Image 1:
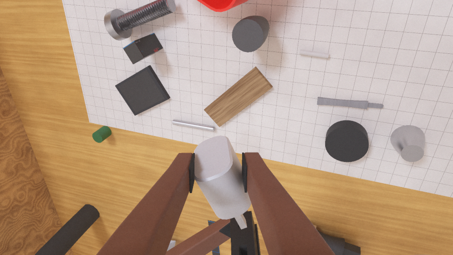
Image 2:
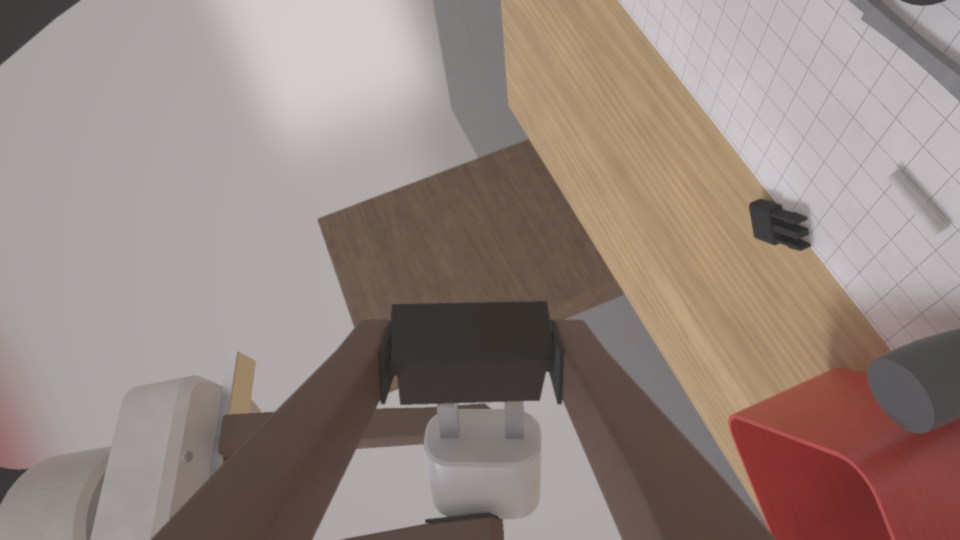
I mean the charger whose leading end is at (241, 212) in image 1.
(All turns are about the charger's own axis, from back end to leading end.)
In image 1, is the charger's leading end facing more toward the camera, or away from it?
away

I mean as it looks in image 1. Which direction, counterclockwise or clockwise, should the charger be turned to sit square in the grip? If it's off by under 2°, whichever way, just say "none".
clockwise

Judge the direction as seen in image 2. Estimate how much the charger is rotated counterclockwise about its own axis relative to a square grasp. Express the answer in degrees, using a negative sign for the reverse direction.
-4

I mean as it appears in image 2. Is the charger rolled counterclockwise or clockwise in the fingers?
clockwise

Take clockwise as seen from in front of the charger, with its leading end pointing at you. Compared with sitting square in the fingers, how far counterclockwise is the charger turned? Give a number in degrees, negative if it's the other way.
-4
